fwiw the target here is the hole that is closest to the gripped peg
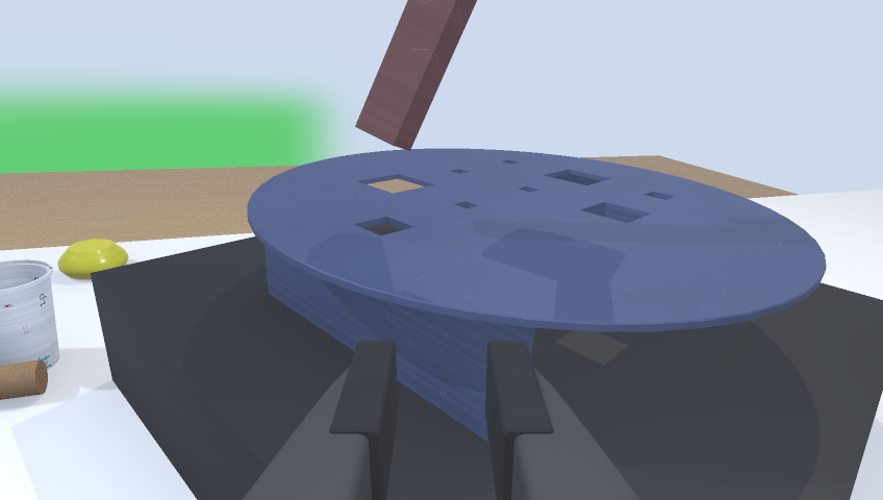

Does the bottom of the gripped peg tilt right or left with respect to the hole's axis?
left
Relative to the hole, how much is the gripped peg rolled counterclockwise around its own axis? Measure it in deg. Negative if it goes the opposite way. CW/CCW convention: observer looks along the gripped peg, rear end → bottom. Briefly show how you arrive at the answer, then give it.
Across its bottom, its midline runs from [365, 130] to [401, 148]
Matched to the hole, that would run from [370, 132] to [397, 146]
So it's rolled about 22° counterclockwise
Answer: 22
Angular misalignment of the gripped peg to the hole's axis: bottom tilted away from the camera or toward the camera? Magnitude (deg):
toward, 6°
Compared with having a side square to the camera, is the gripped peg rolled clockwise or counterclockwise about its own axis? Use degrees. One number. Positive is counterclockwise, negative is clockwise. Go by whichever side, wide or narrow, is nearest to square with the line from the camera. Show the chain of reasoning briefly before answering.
Across its bottom, its midline runs from [365, 130] to [401, 148]
Square to the camera, that would run from [362, 129] to [403, 148]
So it's rolled about 26° clockwise
Answer: -26
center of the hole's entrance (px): [383, 225]
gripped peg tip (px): [383, 139]
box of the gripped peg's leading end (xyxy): [354, 126, 410, 151]
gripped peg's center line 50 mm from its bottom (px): [440, 6]
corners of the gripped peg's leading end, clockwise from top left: [354, 126], [374, 133], [410, 151], [392, 145]
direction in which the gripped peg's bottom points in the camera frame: [-0.42, 0.89, 0.20]
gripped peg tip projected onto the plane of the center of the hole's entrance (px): [382, 224]
